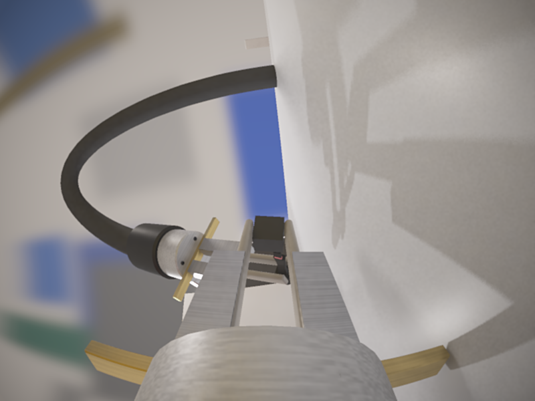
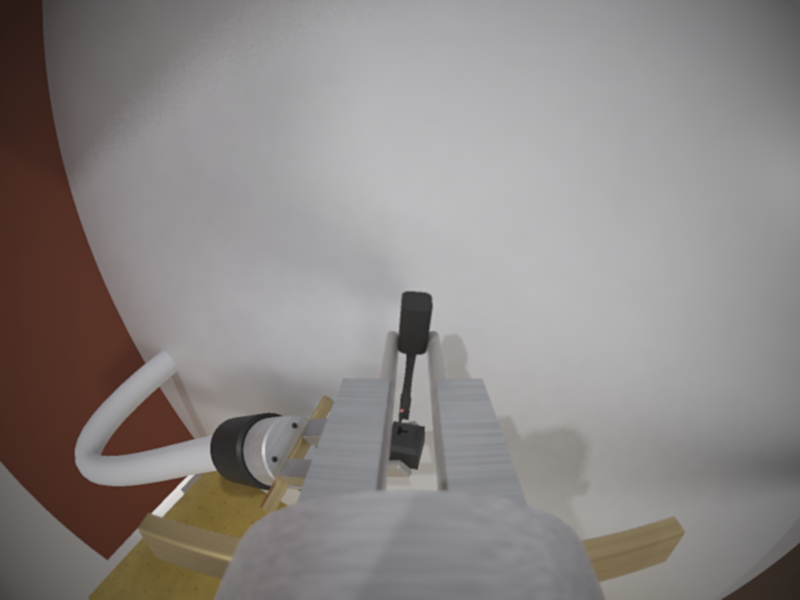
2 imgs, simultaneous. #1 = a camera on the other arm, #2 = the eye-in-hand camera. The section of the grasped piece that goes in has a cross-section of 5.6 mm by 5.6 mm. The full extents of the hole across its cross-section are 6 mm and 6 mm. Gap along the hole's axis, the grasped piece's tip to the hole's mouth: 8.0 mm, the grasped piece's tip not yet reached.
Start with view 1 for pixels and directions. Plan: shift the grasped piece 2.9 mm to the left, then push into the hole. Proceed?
No. Swing the grasped piece's tail end 5° to the left and 4° toward the viewer, pivoting on its tip. Turn it 12° clockwise, as seen from its tail end. Then make that move, and push it straight in.
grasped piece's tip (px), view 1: (277, 249)
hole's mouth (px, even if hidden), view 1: (273, 244)
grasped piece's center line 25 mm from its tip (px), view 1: (280, 261)
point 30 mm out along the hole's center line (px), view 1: (274, 262)
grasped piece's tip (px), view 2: (403, 418)
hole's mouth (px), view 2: (402, 430)
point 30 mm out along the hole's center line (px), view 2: (400, 397)
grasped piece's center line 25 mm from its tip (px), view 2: (407, 387)
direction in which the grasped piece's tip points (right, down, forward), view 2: [-0.07, 0.84, 0.54]
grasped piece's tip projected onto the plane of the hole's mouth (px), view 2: (404, 426)
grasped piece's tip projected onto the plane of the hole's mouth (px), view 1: (277, 244)
